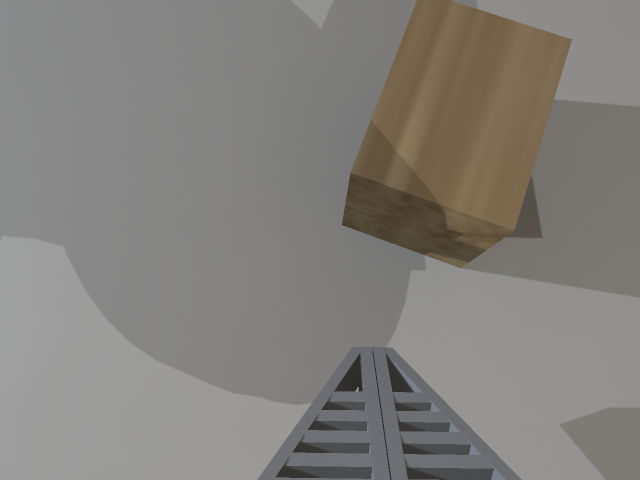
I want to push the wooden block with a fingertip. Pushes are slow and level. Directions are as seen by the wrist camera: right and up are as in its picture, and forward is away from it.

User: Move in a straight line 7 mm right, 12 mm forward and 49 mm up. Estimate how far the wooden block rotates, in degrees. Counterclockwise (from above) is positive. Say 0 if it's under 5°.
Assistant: -24
